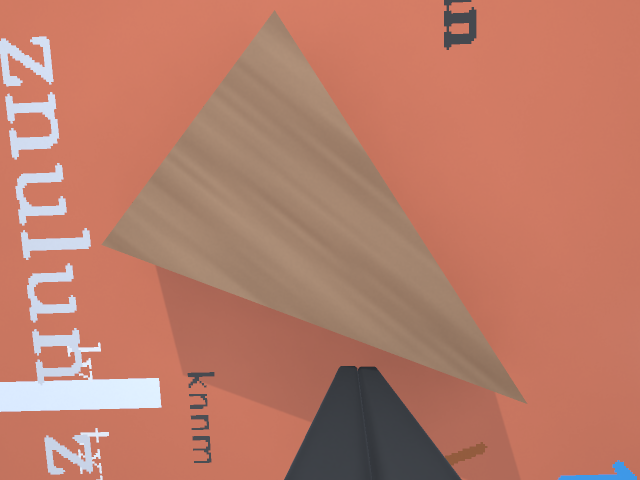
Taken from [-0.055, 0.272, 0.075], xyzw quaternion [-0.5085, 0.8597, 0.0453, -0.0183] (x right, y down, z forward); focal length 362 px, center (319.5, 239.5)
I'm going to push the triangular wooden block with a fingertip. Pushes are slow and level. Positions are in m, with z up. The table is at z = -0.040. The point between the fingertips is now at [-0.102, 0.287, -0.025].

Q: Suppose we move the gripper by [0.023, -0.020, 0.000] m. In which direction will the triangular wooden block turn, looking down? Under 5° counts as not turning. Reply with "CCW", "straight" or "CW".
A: CCW

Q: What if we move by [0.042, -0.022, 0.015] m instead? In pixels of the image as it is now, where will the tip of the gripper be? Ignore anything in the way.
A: [361, 209]

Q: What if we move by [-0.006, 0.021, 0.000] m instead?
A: [303, 428]
